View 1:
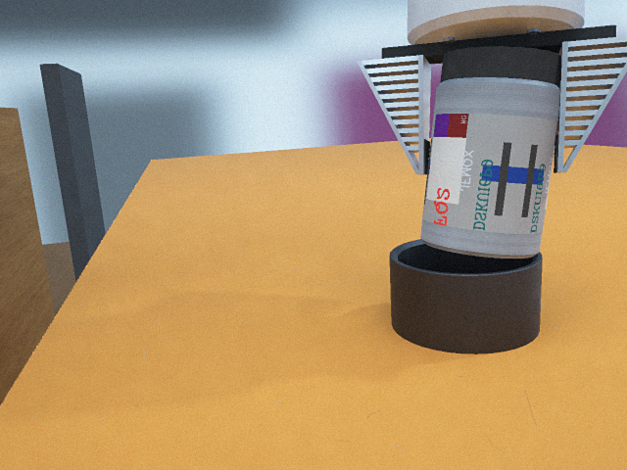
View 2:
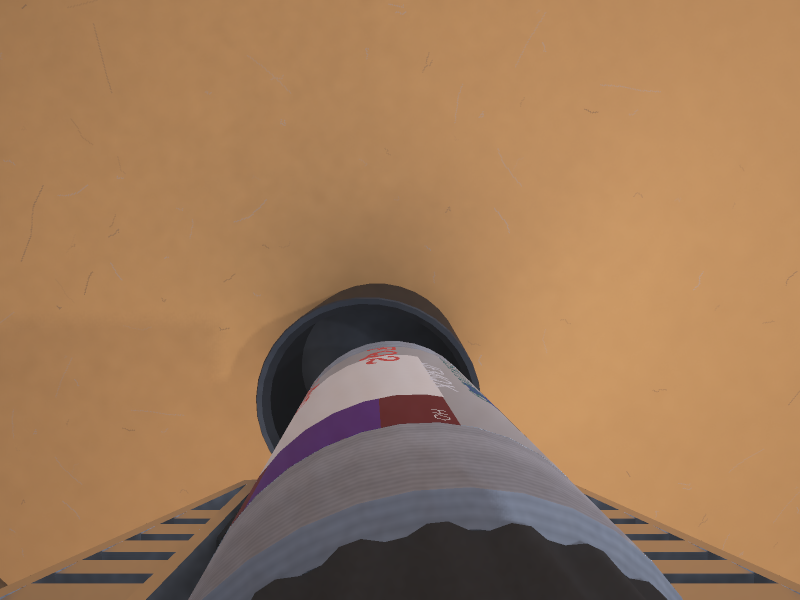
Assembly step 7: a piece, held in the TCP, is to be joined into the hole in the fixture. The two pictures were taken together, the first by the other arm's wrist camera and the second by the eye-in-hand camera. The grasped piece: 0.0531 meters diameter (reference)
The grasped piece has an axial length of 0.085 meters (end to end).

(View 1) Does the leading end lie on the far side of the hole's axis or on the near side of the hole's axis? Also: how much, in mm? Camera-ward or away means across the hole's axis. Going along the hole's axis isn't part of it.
4.5 mm to the near side
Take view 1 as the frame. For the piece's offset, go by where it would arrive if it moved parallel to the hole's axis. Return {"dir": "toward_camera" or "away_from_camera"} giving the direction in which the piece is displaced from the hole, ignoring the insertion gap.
{"dir": "toward_camera"}
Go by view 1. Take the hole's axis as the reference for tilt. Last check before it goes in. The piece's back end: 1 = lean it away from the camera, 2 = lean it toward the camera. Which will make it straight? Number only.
2
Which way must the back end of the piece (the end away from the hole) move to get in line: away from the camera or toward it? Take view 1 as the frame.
Toward it
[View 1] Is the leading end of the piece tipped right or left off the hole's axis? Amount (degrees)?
6° left
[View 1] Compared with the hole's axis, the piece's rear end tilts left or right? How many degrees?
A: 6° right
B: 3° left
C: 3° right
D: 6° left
A
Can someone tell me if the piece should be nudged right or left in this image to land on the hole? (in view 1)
It should be nudged left.
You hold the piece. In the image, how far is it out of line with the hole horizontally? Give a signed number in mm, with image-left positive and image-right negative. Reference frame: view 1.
-6.5 mm
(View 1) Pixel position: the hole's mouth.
(463, 252)
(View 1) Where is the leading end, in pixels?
(477, 247)
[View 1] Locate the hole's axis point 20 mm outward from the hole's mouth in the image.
(463, 211)
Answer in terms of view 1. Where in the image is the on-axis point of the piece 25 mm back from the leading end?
(484, 193)
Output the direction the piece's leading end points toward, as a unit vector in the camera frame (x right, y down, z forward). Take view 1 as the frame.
[-0.08, 0.98, 0.16]
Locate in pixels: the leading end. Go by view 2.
(390, 427)
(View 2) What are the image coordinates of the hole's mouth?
(368, 408)
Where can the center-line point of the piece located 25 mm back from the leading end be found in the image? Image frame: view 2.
(396, 476)
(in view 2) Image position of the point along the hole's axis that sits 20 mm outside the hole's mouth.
(359, 448)
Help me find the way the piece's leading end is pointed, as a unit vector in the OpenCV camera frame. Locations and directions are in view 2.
[-0.10, -0.05, 0.99]
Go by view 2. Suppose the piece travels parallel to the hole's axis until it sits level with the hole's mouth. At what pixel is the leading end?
(390, 420)
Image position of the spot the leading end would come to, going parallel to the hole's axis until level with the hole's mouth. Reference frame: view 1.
(477, 255)
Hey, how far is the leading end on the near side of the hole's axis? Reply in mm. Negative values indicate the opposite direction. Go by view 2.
-2.9
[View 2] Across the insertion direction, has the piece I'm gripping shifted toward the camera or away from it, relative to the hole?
It has shifted away from the camera.
